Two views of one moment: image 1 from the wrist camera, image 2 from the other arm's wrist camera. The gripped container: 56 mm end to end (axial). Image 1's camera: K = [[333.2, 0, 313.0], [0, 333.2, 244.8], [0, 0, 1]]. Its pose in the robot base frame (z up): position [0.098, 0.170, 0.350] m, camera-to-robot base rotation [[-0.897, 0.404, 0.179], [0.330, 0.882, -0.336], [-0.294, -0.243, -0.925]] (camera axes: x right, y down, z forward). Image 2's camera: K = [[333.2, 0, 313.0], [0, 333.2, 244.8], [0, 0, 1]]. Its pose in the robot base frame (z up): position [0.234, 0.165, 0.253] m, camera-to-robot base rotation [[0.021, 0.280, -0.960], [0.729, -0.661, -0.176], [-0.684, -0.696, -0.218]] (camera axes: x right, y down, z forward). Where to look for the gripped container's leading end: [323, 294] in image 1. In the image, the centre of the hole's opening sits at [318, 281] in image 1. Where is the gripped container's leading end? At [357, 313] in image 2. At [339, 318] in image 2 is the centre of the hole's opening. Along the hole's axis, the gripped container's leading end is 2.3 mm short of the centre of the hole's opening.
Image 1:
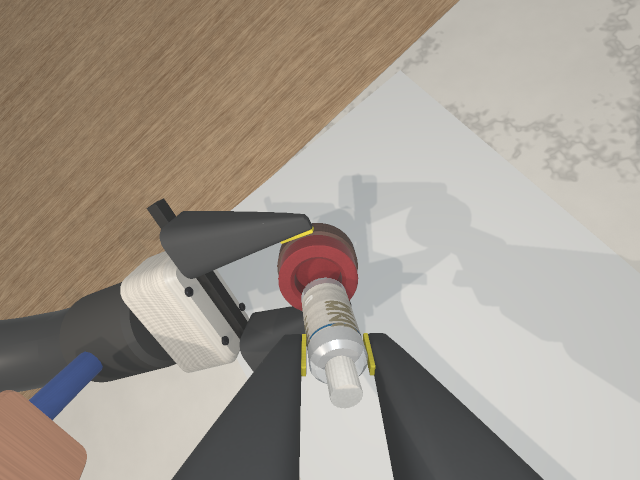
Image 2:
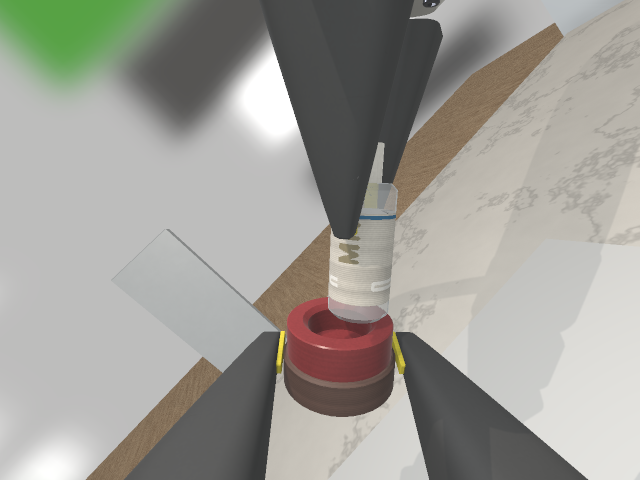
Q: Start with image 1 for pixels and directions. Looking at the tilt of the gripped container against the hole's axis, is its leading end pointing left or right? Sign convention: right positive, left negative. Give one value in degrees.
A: -5

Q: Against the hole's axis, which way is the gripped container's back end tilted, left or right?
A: Right

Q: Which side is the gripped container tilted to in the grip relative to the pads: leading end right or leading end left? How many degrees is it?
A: Left, 5°

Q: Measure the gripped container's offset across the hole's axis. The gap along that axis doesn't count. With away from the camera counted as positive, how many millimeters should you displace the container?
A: -6 mm
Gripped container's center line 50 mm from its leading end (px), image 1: [342, 380]
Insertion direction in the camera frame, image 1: [-0.01, -0.43, 0.90]
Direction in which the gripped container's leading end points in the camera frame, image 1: [-0.10, -0.42, 0.90]
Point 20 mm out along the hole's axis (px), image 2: [341, 264]
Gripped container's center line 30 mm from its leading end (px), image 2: [362, 227]
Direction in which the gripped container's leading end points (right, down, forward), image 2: [-0.03, 0.98, 0.20]
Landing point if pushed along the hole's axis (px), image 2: [357, 319]
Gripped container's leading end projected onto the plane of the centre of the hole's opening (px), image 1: [323, 292]

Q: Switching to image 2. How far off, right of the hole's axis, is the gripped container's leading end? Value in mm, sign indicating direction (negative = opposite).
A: 6
